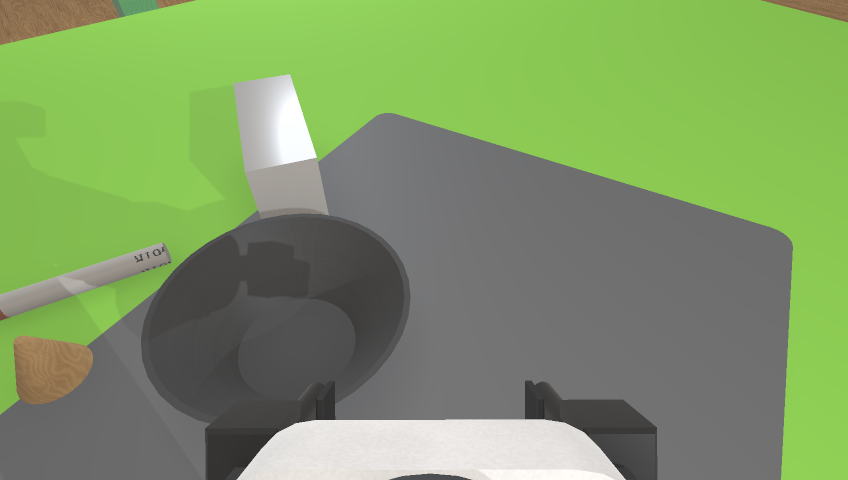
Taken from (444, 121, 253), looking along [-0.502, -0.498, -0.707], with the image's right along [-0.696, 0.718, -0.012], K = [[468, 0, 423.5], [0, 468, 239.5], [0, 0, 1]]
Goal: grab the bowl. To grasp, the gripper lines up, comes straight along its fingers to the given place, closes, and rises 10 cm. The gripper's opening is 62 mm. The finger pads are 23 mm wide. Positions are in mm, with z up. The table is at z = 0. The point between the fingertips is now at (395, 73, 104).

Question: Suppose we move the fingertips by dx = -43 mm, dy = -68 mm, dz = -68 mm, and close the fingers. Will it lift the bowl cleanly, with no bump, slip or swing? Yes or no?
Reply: No
